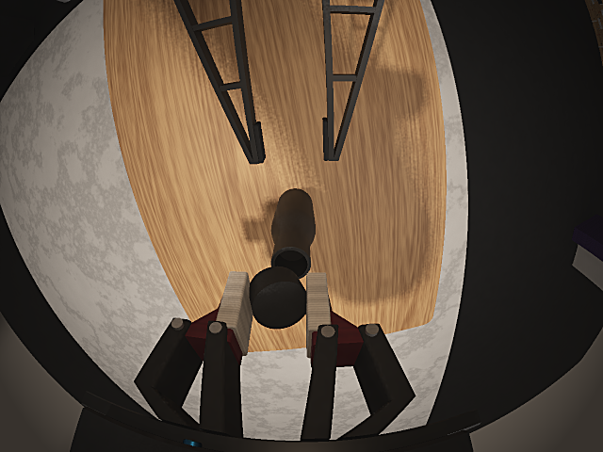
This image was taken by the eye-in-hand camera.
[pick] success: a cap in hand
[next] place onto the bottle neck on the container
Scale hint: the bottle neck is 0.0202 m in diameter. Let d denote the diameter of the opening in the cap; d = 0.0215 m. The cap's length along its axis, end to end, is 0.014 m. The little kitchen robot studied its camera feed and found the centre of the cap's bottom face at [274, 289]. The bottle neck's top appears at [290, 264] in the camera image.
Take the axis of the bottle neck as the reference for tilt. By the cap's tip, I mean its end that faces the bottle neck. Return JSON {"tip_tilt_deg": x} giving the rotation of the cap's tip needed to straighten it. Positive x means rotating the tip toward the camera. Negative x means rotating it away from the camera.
{"tip_tilt_deg": 7}

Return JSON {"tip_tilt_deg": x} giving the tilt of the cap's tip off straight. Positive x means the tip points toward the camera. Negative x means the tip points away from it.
{"tip_tilt_deg": -7}

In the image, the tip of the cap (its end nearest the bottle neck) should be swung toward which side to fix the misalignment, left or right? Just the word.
right

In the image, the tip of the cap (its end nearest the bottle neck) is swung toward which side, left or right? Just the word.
left

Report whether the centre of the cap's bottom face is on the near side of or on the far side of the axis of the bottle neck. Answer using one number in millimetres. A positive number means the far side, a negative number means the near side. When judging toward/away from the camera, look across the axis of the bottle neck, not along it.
+5

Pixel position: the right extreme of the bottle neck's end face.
[310, 266]

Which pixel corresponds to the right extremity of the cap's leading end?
[299, 288]

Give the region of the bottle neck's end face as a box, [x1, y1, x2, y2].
[271, 247, 310, 280]

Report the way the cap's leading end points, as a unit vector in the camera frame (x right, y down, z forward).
[-0.30, -0.29, 0.91]

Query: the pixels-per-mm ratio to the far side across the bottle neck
1.7

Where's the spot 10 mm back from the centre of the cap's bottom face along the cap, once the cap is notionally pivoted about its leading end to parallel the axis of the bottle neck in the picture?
[272, 303]

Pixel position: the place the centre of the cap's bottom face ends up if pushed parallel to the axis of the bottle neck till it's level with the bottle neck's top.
[277, 270]
